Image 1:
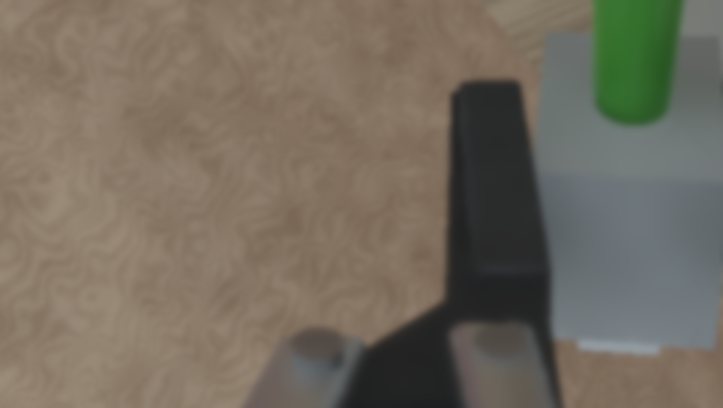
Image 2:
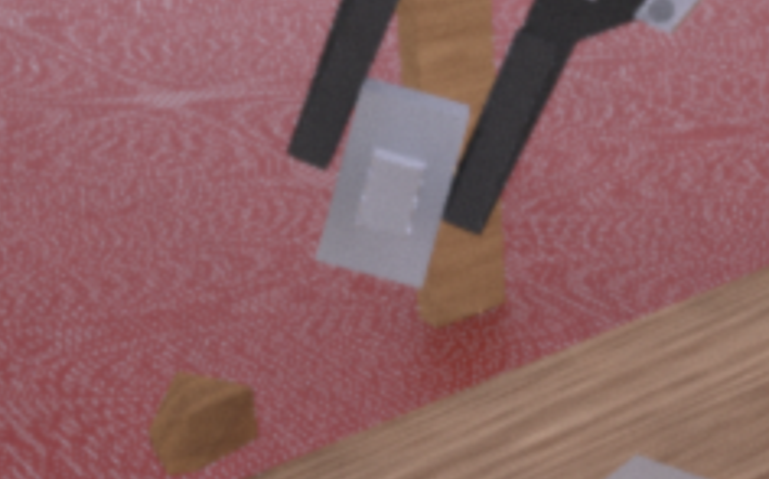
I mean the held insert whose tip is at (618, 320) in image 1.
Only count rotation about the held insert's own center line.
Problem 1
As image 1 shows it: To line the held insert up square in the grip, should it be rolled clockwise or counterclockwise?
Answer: counterclockwise
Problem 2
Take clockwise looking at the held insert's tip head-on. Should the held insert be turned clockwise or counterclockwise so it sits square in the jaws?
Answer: clockwise
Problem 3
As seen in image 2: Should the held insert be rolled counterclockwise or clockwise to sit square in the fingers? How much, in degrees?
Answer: 8° clockwise
